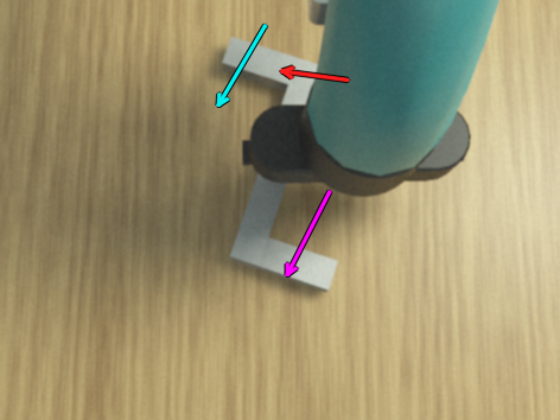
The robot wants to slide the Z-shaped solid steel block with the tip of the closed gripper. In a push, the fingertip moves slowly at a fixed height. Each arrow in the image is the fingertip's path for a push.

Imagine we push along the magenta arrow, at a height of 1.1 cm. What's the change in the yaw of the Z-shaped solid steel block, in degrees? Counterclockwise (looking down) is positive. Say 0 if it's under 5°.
-8

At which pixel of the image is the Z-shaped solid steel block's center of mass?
(277, 162)
